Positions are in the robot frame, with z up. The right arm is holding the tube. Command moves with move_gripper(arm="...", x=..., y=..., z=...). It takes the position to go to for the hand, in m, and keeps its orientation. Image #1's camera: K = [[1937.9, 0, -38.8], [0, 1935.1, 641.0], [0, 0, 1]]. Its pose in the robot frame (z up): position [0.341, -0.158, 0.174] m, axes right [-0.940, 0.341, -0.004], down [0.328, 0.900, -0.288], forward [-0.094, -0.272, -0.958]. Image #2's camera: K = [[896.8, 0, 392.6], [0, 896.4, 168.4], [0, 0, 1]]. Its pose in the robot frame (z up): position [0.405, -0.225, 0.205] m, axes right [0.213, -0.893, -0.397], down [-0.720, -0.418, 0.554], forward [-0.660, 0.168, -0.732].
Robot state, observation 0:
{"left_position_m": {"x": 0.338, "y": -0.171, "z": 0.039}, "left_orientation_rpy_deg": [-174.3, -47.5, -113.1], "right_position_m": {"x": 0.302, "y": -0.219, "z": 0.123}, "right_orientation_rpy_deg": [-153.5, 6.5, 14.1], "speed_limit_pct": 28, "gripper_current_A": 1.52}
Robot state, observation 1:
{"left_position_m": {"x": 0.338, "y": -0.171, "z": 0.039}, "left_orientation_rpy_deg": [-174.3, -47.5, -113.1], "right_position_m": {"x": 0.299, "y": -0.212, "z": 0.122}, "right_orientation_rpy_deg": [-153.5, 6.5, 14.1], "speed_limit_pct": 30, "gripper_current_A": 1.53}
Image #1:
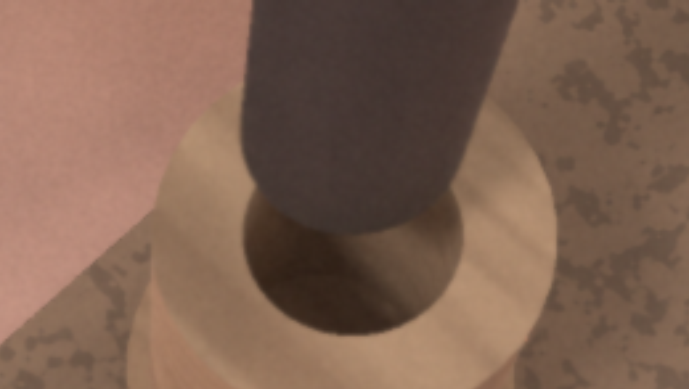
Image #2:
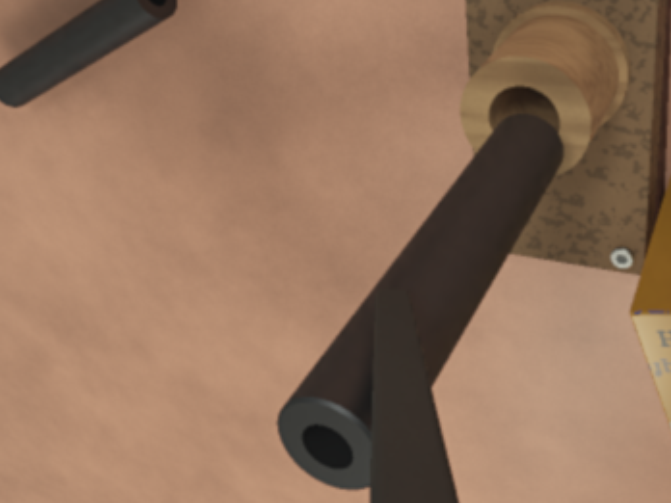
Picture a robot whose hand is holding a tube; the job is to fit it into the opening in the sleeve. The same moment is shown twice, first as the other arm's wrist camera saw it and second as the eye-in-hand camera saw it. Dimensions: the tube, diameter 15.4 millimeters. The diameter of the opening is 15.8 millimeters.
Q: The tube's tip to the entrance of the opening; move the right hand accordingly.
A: move_gripper(arm="right", x=0.299, y=-0.209, z=0.113)
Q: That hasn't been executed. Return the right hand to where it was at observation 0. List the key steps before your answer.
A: Now at {"x": 0.299, "y": -0.212, "z": 0.122}
Move by {"x": 0.003, "y": -0.007, "z": 0.001}
x: 0.299 + 0.003 = 0.302
y: -0.212 - 0.007 = -0.219
z: 0.122 + 0.001 = 0.123
=> move_gripper(arm="right", x=0.302, y=-0.219, z=0.123)
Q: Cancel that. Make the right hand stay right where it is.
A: move_gripper(arm="right", x=0.299, y=-0.212, z=0.122)
